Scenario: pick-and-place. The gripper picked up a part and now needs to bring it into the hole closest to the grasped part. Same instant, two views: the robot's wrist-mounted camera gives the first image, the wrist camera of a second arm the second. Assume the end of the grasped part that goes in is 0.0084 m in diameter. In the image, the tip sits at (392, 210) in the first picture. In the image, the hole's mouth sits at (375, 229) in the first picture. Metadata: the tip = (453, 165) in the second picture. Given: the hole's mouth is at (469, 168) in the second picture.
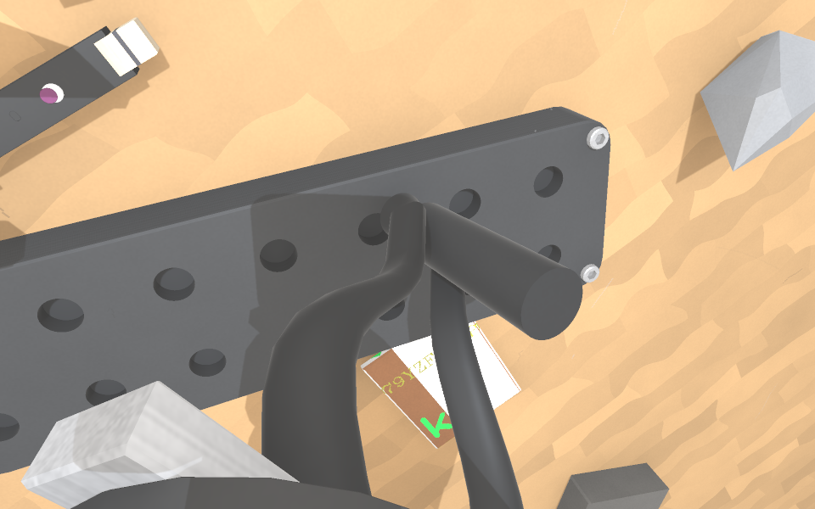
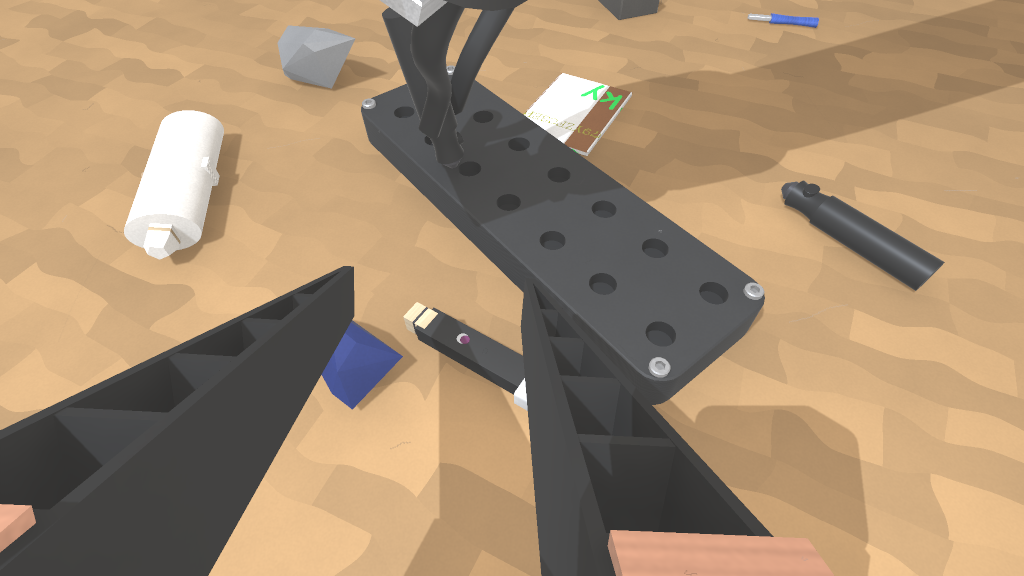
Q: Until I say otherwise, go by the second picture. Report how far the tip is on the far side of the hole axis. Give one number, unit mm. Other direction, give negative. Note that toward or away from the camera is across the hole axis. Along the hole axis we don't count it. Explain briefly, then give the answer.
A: The second picture: tip at (453, 165), hole at (469, 168)
The first picture: tip at (392, 210), hole at (375, 229)
Let g be the gap along the axis, d the offset away from the second picture's camera, and s the offset to the right in the second picture
s ≈ -6.5 mm
In the second picture it looks 1.7 mm out along the axis: 0.78 g + 0.63 d + 0.01 s = 1.7
In the first picture it looks 6.5 mm across the axis (right is positive): 0.64 d - 0.77 s = 6.5
Solving: g = 0.4 mm, d = 2.3 mm
=> 2.3
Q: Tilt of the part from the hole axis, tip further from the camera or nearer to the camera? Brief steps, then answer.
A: If it were straight, the part would be seen about 52° from end-on
It's seen about 58° from end-on
Its back end leans 58 - 52 = 6° further from the camera, so its tip points nearer to the camera
=> nearer
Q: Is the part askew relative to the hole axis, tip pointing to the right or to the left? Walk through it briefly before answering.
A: Tip at (453, 165)
50 mm back along its center line: (413, 46)
If it were straight, that would be at (438, 48)
The difference has a component of 25.5 px to the left
At about 2.93 px/mm, that's 25.5 / 2.93 = 8.7 mm
Its back end leans asin(8.7 / 50) = 10° that way, so its tip points to the right
=> right
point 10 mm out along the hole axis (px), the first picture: (386, 246)
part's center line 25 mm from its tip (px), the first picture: (440, 238)
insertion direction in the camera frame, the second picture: [0.01, 0.62, 0.79]
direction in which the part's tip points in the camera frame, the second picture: [0.20, 0.66, 0.73]
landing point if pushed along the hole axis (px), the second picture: (453, 166)
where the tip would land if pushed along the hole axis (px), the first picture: (392, 209)
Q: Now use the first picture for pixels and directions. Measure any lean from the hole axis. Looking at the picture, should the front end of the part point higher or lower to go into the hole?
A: higher
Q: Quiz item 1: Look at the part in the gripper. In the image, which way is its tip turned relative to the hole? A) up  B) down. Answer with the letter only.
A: B
